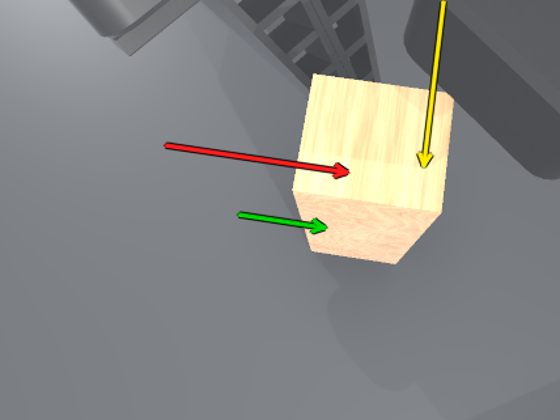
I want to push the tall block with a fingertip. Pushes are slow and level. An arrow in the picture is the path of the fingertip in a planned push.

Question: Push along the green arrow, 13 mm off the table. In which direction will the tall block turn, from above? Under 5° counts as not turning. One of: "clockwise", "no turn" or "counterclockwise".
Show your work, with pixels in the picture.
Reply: The push goes from (239, 214) to (324, 227).
In the picture, it goes mostly right.
The center of mass is at (364, 192). Projected to the push's height, it's at (359, 216).
The push's line passes below the center of mass.
Pushing right, below the center of mass, turns it counterclockwise.
Answer: counterclockwise
